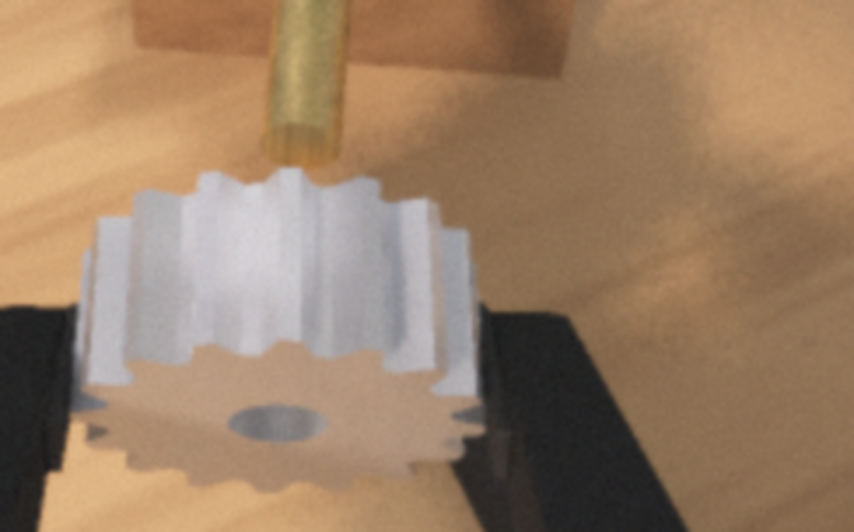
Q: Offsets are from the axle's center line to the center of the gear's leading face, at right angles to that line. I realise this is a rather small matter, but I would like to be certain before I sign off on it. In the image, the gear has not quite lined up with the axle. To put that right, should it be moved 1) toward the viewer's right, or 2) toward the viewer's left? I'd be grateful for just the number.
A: 1
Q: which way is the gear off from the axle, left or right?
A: left
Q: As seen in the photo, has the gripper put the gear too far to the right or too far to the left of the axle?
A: It has put it too far to the left.
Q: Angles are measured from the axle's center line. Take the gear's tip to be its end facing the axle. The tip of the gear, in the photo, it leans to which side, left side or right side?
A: left
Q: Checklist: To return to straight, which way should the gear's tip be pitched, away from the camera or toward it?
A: The tip should be pitched 6.6° away from the camera.
